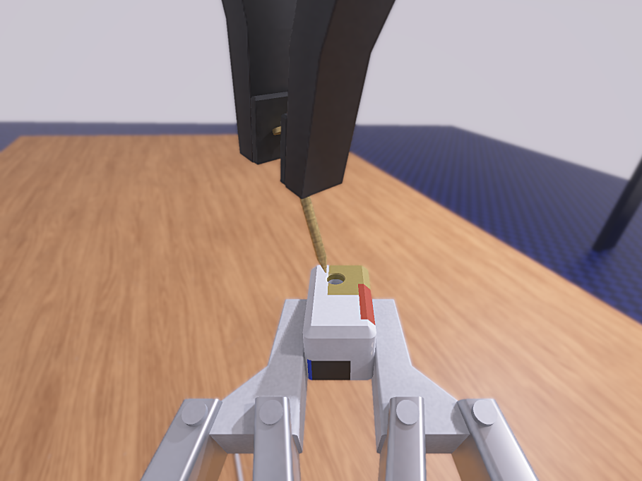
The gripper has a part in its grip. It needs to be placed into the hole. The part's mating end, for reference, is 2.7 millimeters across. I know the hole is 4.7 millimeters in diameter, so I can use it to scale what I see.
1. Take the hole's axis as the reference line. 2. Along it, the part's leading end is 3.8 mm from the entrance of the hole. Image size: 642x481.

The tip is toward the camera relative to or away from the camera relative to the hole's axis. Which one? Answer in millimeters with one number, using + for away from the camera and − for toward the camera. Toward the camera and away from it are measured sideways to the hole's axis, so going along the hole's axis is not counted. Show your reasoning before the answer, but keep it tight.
Tip at (325, 272), hole at (335, 278)
Gap along the axis ≈ 3.8 mm
Pushed straight in, it lands at (326, 284)
Its miss has a component of 5.9 px toward the camera
Scale that way ≈ 2.26 px/mm
Offset = 5.9 / 2.26 = 2.6 mm
Answer: -2.6
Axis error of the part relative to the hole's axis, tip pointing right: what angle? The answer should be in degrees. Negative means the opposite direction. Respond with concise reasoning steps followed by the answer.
Tip at (325, 272)
10 mm back along its center line: (315, 235)
If it were straight, that would be at (325, 238)
The difference has a component of 9.9 px left
At about 4.1 px/mm, that's 9.9 / 4.1 = 2.4 mm
Its rear end leans asin(2.4 / 10) = 14° that way, so its tip points right
Answer: 14
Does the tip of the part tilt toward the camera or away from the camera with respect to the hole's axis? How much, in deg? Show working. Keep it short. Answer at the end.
If it were straight, the part would be seen about 55° from end-on
It's seen about 72° from end-on
Its rear end leans 72 - 55 = 17° away from the camera, so its tip points toward the camera
Answer: Toward, 17°
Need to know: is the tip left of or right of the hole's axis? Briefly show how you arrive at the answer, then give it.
Tip at (325, 272), hole at (335, 278)
Gap along the axis ≈ 3.8 mm
Pushed straight in, it lands at (326, 284)
Its miss has a component of 9.3 px left
Scale that way ≈ 3.78 px/mm
Offset = 9.3 / 3.78 = 2.5 mm
Answer: Left
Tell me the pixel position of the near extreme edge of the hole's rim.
(335, 283)
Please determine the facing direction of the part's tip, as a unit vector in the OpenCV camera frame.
[0.25, 0.94, 0.24]
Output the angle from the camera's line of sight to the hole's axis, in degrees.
54°
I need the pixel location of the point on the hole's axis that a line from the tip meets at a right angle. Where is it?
(335, 266)
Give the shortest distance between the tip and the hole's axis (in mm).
3.6 mm
